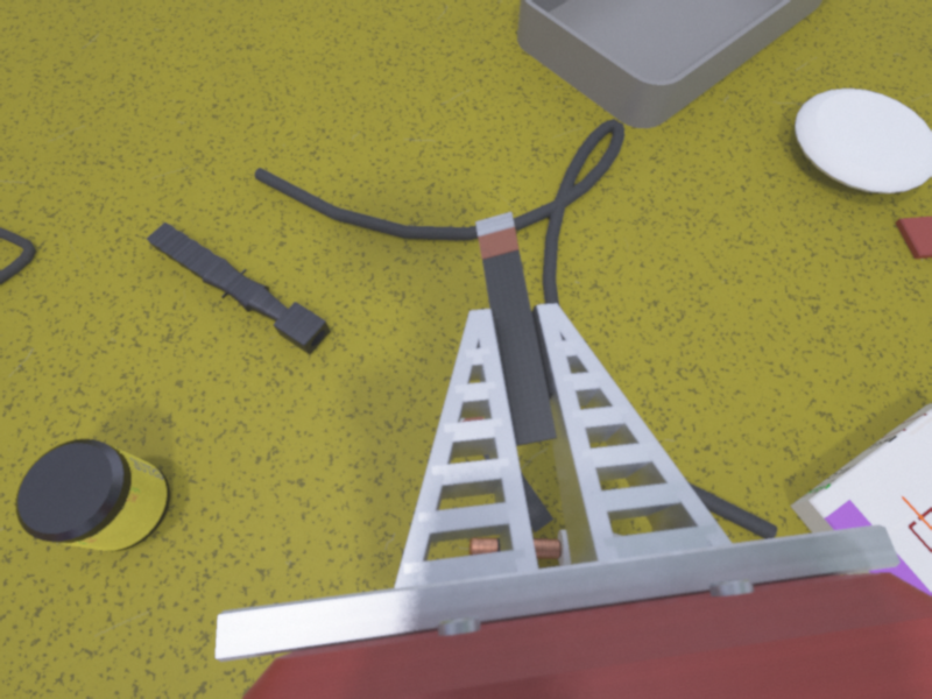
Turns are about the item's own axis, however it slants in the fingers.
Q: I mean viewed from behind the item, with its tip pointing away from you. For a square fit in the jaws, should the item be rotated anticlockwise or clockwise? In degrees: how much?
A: 18° clockwise
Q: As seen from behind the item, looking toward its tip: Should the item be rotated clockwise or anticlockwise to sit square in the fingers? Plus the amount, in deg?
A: 18° clockwise
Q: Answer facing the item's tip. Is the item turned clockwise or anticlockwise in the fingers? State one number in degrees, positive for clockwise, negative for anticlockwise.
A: 18
